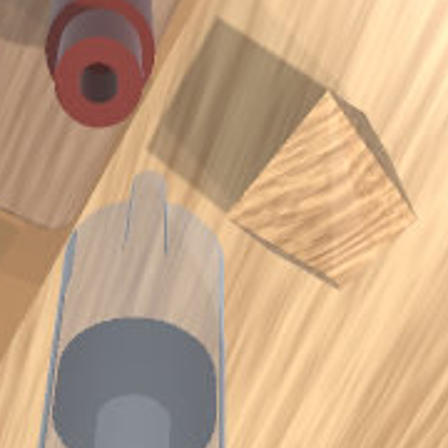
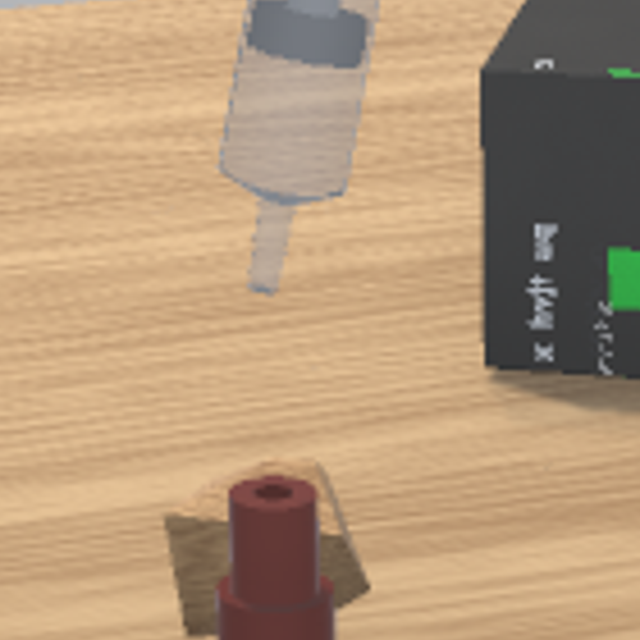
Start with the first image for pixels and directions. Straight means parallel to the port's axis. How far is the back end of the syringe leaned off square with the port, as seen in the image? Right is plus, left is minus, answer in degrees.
-3°
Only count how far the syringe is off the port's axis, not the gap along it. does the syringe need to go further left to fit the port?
yes
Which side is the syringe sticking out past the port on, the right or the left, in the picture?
right
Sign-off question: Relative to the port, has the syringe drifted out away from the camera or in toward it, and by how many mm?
Out away from the camera, 3.6 mm
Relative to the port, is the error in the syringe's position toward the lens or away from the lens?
Away from the lens
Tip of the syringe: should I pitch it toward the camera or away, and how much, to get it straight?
Away, 12°
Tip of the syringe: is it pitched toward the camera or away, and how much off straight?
Toward, 12°
